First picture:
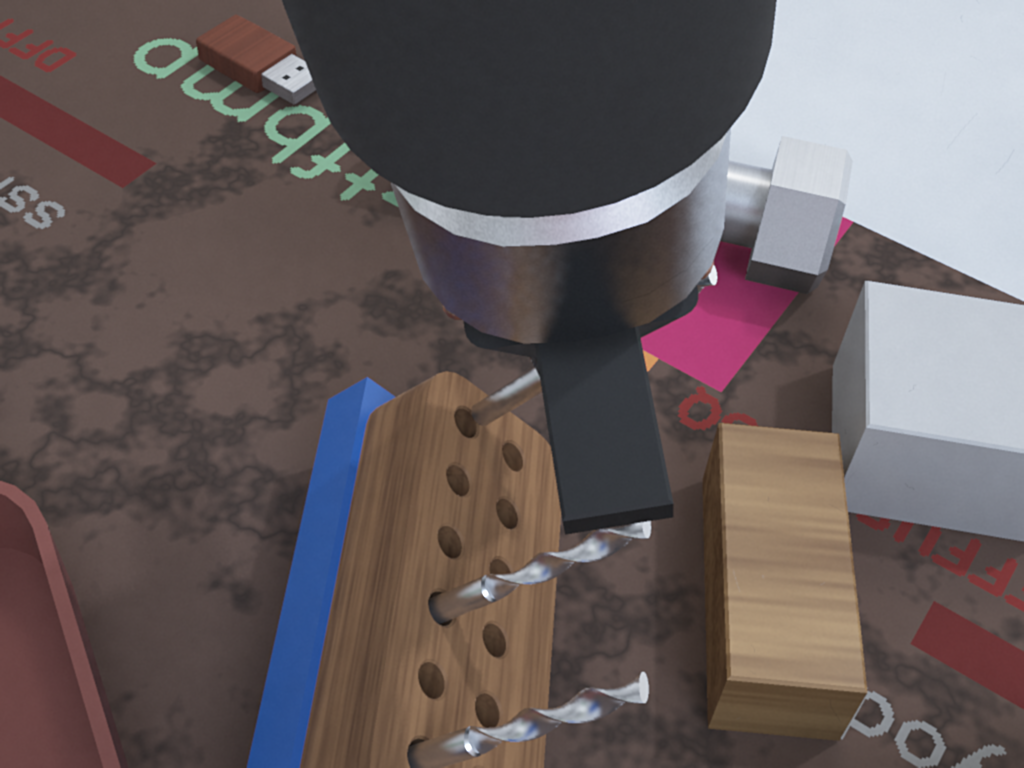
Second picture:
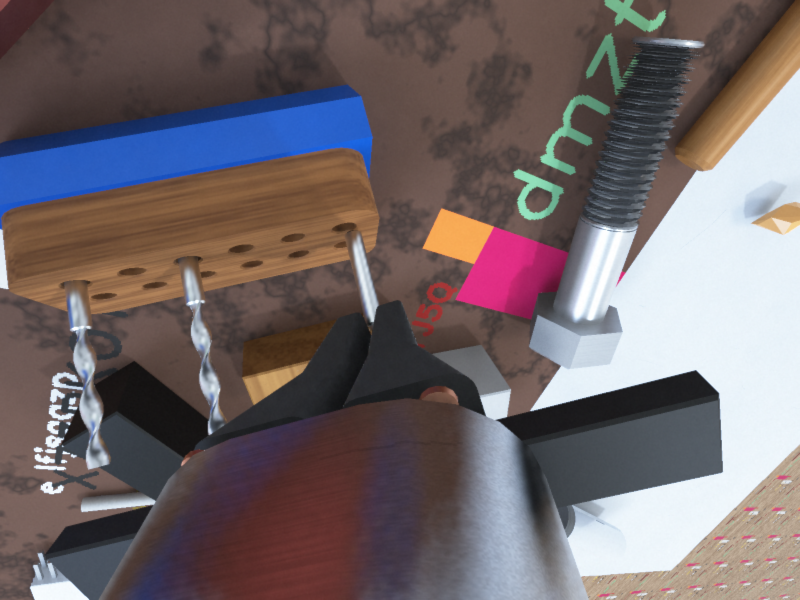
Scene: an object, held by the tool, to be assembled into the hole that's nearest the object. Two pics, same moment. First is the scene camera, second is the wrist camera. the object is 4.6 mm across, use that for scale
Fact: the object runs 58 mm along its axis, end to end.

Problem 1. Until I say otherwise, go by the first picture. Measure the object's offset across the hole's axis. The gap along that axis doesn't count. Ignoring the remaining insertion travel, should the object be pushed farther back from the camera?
No.
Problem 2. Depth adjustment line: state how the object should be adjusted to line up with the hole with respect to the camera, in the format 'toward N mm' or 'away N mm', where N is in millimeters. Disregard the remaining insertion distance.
toward 3 mm
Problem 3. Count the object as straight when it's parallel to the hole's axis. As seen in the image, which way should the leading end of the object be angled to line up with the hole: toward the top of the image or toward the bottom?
top
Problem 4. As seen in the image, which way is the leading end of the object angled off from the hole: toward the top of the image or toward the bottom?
bottom
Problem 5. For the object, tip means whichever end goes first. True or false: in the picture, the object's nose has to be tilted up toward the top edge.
True
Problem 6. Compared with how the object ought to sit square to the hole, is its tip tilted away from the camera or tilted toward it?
Away from the camera
